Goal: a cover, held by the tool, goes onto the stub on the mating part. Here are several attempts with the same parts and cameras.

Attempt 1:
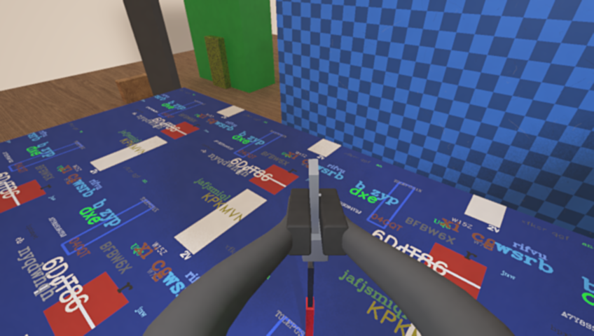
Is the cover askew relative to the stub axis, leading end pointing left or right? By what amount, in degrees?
right, 2°
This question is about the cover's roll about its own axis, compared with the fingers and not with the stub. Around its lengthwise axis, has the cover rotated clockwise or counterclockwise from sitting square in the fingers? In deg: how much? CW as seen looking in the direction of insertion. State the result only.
0°
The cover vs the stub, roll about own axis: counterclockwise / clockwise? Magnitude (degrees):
0°
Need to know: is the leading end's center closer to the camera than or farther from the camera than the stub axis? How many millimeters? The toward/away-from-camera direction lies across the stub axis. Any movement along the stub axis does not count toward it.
0 mm
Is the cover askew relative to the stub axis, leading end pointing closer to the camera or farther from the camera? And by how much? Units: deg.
farther, 7°
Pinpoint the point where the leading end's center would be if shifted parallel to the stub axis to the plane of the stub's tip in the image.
(314, 262)

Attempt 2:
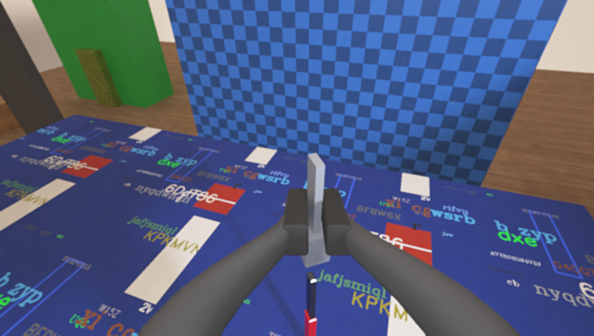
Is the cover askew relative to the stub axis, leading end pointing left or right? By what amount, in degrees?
left, 1°
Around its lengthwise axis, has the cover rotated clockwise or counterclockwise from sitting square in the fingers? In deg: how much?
counterclockwise, 20°
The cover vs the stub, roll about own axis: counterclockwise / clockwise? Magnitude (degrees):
0°
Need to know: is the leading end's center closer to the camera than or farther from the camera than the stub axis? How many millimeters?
0 mm
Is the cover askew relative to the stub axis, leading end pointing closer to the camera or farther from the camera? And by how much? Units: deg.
0°
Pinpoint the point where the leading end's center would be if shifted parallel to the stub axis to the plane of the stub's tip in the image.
(311, 275)

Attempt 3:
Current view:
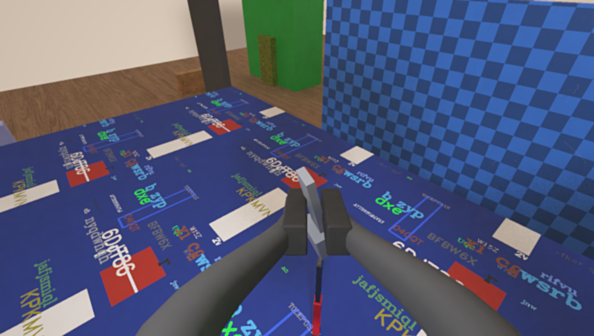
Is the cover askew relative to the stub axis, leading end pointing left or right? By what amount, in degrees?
right, 9°
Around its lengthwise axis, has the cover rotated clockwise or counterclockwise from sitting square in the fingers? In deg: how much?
counterclockwise, 26°
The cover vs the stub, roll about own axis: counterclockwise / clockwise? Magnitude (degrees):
counterclockwise, 35°
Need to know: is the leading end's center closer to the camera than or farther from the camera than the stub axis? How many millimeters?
closer, 7 mm
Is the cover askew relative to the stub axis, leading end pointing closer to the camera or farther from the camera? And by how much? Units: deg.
farther, 15°
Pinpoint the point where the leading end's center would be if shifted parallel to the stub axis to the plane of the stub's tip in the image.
(322, 272)

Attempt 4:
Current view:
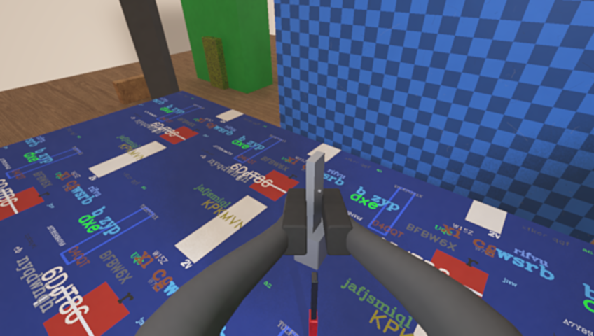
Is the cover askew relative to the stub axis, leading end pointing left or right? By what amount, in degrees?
0°
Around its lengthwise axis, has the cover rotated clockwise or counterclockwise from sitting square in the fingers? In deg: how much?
clockwise, 28°
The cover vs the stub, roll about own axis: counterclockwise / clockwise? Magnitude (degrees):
clockwise, 28°
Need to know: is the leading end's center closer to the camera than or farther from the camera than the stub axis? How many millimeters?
0 mm
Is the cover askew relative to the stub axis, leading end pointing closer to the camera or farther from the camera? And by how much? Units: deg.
closer, 3°
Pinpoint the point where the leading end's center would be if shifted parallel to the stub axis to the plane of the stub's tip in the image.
(312, 276)

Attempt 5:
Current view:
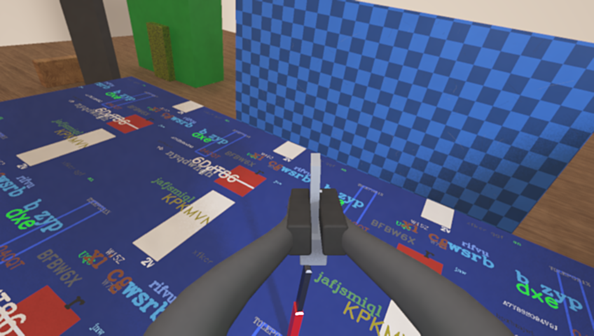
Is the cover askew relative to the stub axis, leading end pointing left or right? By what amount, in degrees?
right, 7°
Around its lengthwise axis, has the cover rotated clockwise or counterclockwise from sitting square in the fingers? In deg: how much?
clockwise, 1°
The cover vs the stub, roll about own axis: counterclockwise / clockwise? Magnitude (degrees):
clockwise, 9°
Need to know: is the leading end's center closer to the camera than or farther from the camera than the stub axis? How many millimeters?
closer, 2 mm
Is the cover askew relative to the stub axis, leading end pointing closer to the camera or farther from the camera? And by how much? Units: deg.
farther, 2°
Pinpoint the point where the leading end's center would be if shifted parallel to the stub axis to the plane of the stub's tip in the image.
(308, 269)

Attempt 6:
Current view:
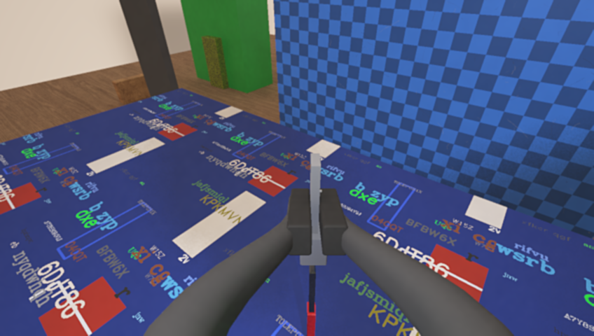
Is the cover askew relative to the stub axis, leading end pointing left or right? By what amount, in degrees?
0°
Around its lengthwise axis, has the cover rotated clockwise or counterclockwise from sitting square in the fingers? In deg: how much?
0°
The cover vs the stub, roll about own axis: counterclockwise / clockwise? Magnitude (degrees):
0°
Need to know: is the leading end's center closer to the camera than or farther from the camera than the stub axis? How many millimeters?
0 mm
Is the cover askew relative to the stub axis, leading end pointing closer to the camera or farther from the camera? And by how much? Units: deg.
0°
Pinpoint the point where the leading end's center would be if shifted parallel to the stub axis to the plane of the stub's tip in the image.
(312, 267)

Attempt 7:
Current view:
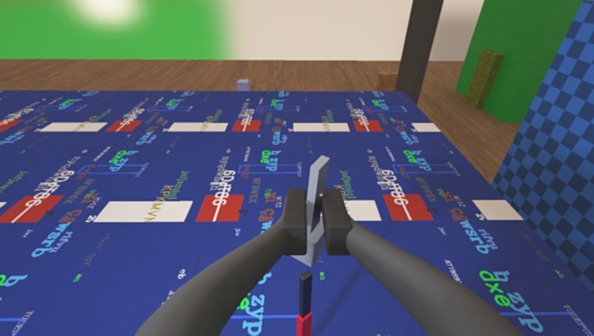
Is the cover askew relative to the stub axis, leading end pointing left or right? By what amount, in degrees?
left, 3°
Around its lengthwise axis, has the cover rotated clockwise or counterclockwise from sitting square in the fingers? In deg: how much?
clockwise, 31°
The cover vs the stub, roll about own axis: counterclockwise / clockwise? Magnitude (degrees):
counterclockwise, 20°
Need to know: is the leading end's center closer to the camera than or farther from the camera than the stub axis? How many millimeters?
farther, 1 mm
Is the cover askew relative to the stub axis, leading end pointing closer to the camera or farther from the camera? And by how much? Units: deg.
farther, 3°
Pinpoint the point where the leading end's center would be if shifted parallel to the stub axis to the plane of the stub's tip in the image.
(307, 272)
